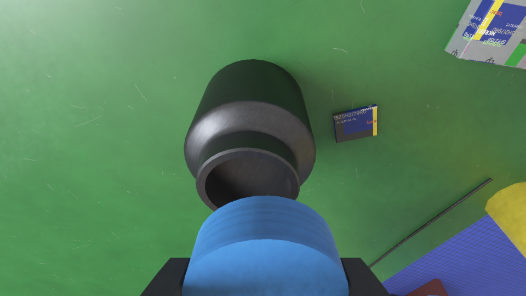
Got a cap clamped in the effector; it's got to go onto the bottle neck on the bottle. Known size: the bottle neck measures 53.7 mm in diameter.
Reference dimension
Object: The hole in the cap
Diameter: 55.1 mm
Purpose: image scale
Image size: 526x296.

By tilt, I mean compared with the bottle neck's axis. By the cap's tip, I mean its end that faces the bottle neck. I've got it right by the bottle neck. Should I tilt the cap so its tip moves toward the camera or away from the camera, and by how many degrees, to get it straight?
Tip toward the camera, 11°

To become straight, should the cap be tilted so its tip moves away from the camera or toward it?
It should be tilted so its tip moves toward the camera.

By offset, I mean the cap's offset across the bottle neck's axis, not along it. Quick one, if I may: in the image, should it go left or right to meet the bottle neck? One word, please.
left

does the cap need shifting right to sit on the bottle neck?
no

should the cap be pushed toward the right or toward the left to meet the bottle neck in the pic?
toward the left

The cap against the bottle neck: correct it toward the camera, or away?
toward the camera

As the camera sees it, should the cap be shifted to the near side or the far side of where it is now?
the near side

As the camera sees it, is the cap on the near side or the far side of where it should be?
the far side
